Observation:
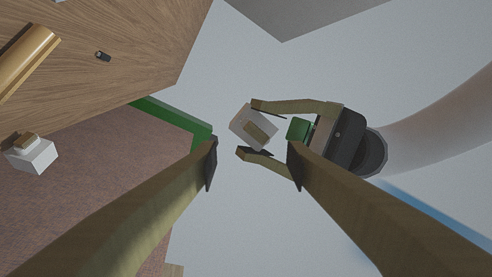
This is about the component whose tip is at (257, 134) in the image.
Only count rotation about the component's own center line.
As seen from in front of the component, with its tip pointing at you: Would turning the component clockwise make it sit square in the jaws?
No
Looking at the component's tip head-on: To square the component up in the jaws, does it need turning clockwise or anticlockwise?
Anticlockwise
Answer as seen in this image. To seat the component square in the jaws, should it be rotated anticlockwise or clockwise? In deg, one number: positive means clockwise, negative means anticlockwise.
-24
